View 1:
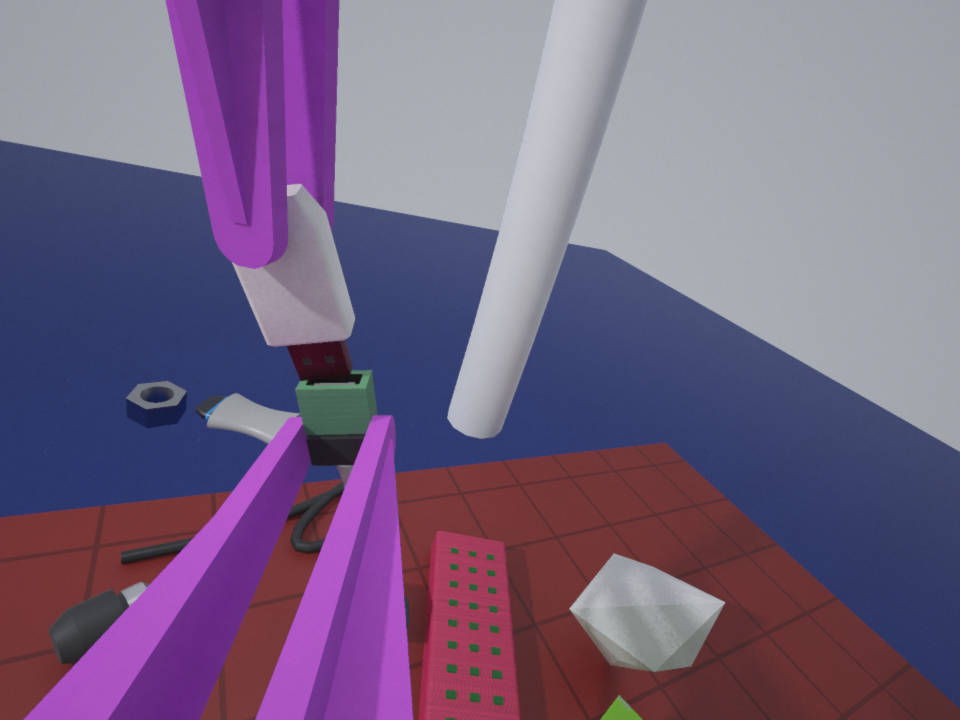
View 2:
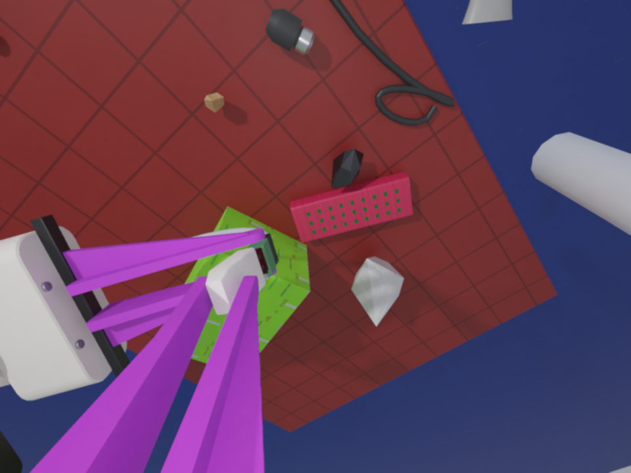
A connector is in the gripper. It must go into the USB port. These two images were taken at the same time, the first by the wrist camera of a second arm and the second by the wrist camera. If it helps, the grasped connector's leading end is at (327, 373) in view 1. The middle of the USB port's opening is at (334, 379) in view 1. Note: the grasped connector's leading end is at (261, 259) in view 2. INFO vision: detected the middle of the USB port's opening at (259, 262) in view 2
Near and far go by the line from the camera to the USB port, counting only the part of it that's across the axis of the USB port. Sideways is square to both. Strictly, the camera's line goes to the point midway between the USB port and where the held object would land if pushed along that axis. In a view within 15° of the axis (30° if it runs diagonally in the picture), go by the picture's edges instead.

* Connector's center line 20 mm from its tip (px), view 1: (302, 301)
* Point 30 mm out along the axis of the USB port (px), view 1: (313, 256)
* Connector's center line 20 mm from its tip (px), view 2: (244, 274)
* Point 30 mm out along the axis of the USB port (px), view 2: (246, 289)
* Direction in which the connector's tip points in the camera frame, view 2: [0.19, -0.27, 0.94]
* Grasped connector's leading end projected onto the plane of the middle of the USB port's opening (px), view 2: (261, 258)
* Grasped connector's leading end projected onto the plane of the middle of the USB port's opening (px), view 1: (327, 376)

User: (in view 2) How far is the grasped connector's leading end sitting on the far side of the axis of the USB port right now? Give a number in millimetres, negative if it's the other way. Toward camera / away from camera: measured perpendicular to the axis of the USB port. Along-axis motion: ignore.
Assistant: -2.5

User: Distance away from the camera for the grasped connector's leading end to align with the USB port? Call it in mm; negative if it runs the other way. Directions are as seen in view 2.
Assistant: +2.5

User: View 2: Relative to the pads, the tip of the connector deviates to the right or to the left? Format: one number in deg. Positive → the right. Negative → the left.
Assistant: +12

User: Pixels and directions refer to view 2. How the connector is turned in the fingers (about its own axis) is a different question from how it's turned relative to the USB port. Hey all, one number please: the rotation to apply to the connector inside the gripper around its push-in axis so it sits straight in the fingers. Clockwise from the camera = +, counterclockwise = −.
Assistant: 16°

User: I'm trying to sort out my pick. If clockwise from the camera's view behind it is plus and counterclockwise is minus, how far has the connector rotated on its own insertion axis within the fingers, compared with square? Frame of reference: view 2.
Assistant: -16°

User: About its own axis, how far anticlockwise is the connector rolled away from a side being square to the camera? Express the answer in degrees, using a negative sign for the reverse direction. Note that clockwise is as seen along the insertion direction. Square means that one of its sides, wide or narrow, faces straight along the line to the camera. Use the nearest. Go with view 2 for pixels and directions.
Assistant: -27

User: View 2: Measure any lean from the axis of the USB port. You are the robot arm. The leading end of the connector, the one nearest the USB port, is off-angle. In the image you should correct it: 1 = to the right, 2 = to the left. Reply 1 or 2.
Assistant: 2

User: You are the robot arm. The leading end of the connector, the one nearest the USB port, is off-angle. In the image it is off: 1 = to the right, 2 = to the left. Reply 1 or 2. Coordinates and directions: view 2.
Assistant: 1

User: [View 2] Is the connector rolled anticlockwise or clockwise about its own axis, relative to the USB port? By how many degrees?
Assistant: 1° anticlockwise

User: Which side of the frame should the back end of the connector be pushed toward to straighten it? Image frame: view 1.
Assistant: Right

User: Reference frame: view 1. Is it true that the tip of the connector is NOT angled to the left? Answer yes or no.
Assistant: yes
